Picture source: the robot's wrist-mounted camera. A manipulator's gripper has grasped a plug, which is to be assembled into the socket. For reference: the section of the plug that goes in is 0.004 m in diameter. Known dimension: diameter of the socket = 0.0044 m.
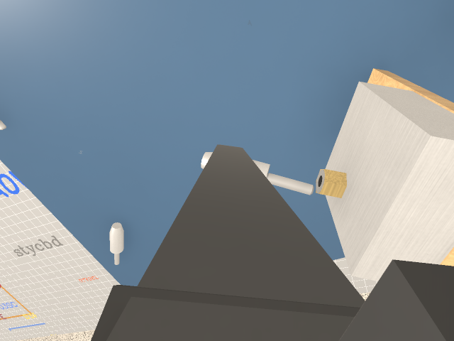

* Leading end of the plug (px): [312, 190]
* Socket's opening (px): [320, 181]
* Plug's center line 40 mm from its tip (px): [213, 162]
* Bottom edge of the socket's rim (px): [319, 187]
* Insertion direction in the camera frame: [0.98, 0.19, -0.03]
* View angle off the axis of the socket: 73.2 degrees
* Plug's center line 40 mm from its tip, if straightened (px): [209, 170]
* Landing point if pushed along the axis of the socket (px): [316, 191]

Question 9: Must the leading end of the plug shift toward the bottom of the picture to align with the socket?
No

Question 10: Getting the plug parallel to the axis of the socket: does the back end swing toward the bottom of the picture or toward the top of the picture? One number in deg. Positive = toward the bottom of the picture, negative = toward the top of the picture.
4.6

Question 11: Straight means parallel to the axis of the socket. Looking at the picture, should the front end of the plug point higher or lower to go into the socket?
higher

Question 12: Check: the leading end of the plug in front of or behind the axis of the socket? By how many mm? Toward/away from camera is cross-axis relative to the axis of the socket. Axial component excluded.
Behind, 1.9 mm

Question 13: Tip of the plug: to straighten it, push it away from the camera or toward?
Away

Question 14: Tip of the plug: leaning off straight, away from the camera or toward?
Toward
